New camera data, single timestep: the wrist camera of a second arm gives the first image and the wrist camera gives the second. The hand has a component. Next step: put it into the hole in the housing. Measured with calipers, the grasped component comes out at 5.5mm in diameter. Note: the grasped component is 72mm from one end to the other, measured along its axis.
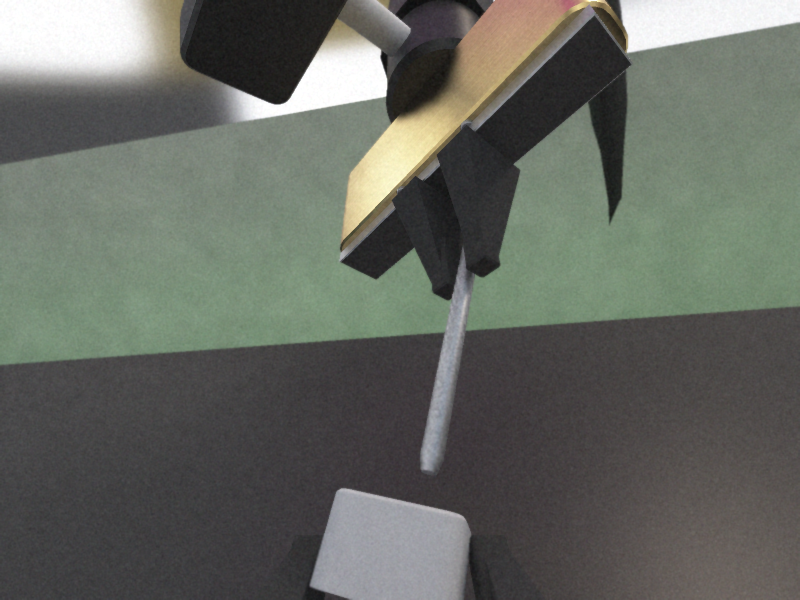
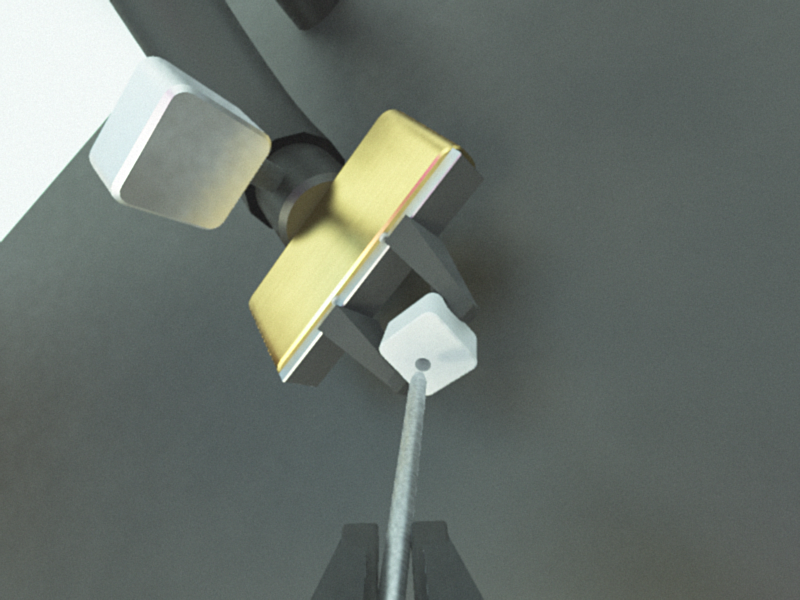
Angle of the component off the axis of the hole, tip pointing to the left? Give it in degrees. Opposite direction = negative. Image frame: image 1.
1
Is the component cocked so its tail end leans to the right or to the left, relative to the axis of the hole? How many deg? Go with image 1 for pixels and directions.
right, 1 deg
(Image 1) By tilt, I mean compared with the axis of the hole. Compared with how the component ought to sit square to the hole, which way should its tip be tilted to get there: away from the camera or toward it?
Away from the camera
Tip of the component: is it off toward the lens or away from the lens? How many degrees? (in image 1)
Toward the lens, 3°
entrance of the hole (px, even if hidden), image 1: (424, 515)
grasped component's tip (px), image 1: (428, 472)
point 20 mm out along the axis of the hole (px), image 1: (440, 423)
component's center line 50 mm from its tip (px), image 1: (461, 296)
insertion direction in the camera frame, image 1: [-0.22, 0.82, -0.53]
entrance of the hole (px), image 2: (422, 364)
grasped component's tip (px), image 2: (419, 375)
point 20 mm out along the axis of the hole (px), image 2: (416, 400)
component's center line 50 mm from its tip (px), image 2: (402, 513)
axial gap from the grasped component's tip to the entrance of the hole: 8.4 mm
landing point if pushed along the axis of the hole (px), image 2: (422, 361)
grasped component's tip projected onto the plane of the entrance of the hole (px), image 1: (421, 514)
